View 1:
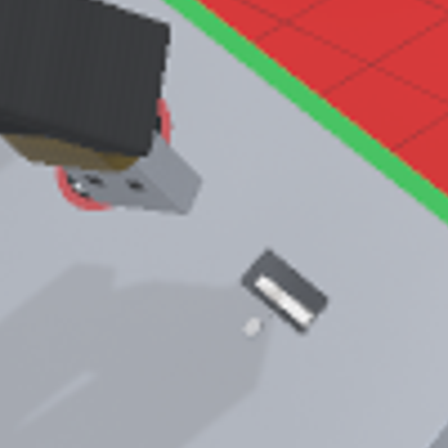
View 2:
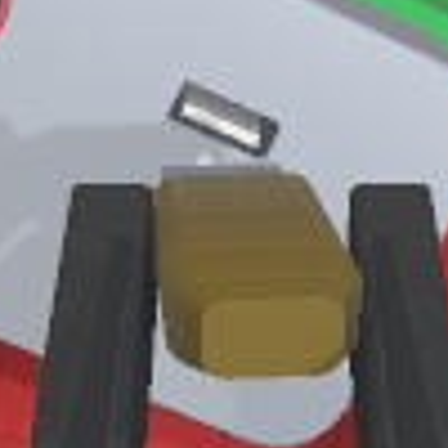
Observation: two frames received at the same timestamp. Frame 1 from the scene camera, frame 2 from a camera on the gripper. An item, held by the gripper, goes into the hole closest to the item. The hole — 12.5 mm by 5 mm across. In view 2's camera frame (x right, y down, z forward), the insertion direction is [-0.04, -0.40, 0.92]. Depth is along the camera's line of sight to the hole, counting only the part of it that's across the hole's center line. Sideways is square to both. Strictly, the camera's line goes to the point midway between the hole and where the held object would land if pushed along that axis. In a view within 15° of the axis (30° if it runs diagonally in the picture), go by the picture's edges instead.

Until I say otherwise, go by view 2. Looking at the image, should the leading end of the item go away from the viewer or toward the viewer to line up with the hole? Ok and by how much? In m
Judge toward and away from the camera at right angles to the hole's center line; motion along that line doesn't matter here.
0.0005 m away
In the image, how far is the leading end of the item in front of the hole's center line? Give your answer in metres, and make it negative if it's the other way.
0.0005
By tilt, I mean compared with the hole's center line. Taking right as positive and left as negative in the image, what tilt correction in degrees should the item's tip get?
4°
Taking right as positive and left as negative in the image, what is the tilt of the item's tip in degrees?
-4°
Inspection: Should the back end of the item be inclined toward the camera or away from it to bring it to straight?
The back end should be inclined 4° away from the camera.
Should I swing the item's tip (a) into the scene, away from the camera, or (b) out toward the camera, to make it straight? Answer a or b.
b
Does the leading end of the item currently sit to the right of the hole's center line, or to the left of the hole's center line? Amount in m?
0.0008 m left
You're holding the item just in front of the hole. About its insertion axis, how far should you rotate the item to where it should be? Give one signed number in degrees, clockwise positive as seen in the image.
+26°
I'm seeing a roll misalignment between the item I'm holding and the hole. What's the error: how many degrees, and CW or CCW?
26° CCW
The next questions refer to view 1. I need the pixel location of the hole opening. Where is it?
(284, 291)
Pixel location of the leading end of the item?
(151, 192)
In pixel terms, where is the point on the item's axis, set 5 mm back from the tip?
(126, 167)
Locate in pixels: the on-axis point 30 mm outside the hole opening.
(120, 169)
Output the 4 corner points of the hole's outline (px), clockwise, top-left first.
(267, 247), (331, 300), (302, 335), (238, 282)
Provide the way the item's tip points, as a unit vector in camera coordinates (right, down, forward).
[0.33, 0.43, 0.84]
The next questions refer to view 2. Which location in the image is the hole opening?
(224, 120)
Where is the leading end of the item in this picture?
(221, 186)
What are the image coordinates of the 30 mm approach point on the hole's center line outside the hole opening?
(230, 211)
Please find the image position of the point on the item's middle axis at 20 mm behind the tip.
(241, 244)
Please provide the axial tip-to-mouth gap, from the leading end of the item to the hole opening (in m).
0.0237
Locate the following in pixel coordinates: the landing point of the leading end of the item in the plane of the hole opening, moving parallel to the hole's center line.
(217, 117)
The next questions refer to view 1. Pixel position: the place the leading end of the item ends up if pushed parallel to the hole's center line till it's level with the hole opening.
(279, 286)
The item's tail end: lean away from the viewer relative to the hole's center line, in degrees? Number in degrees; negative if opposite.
-2
